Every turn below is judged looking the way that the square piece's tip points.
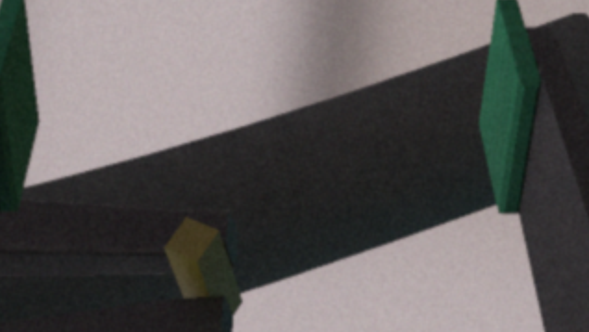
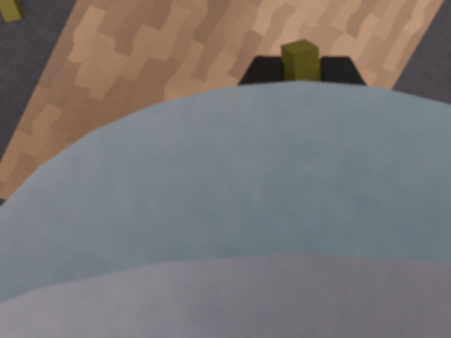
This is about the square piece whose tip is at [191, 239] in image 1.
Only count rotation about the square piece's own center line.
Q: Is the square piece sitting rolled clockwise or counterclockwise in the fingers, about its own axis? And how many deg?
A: Counterclockwise, 29 degrees
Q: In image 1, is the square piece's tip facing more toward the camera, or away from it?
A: Toward
